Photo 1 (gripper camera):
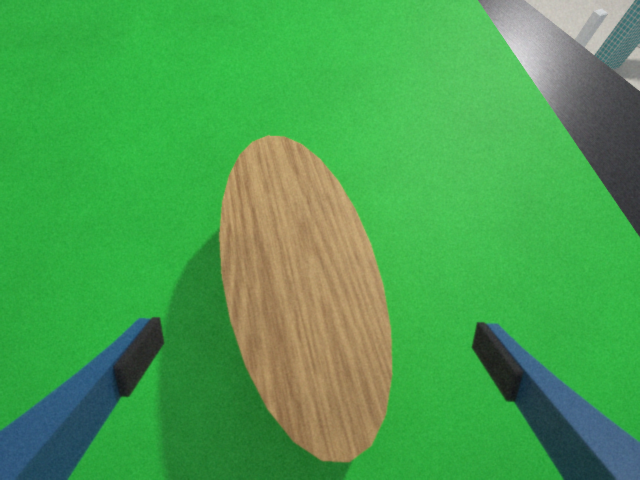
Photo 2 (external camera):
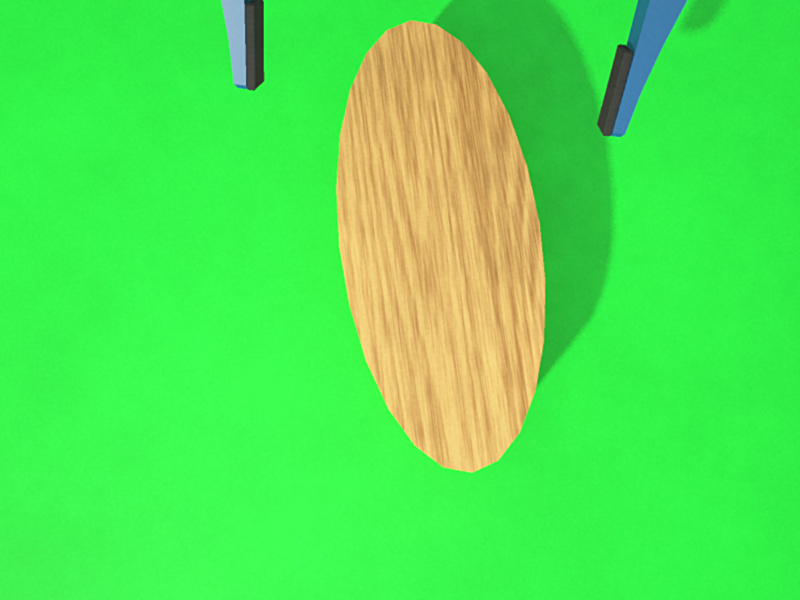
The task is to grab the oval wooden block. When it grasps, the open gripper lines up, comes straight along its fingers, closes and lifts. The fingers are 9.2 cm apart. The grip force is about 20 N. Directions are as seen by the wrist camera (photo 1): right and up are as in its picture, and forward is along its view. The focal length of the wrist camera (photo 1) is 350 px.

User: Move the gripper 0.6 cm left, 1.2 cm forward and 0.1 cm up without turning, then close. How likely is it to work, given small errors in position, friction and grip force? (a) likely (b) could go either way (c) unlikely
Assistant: b

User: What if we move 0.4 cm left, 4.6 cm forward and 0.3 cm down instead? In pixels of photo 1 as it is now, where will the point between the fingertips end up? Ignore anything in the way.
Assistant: (309, 310)
